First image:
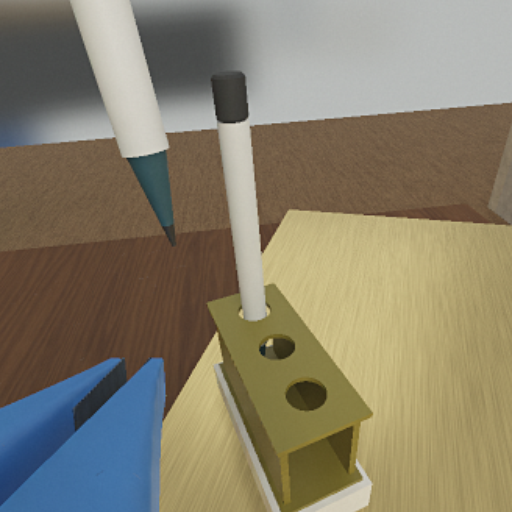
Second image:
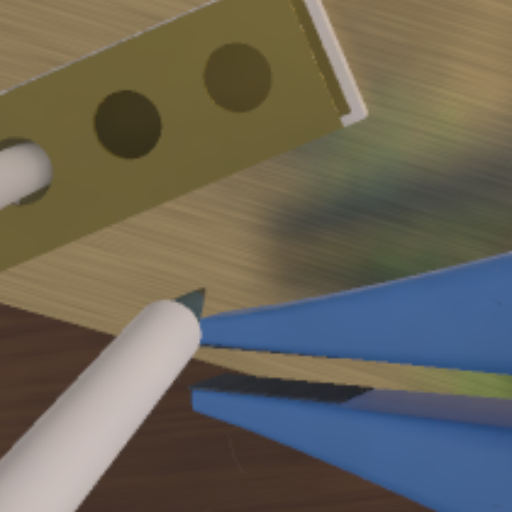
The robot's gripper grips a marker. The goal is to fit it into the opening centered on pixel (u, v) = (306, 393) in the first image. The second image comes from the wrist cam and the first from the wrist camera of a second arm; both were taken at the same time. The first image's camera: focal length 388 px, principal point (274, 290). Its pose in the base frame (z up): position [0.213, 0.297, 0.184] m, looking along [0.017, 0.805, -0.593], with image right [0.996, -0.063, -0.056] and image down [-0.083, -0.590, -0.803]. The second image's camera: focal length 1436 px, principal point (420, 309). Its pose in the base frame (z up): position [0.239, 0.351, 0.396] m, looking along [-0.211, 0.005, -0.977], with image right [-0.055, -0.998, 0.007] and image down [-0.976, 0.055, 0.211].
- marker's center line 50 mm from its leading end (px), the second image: (125, 382)
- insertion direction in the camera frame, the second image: [-0.01, -0.21, 0.98]
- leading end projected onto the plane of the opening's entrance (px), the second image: (243, 234)
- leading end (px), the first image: (174, 245)
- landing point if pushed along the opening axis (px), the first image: (211, 398)
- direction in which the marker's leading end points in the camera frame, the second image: [0.10, -0.29, 0.95]
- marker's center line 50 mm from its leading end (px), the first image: (109, 30)
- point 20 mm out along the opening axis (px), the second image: (226, 83)
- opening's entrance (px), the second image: (237, 78)
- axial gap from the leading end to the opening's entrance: 66.2 mm

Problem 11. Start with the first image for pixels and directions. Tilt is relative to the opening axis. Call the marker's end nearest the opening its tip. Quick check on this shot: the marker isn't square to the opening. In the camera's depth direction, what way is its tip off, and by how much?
Toward the camera, 6°

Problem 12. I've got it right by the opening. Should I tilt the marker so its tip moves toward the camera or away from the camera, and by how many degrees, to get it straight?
Tip away from the camera, 6°
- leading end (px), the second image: (203, 290)
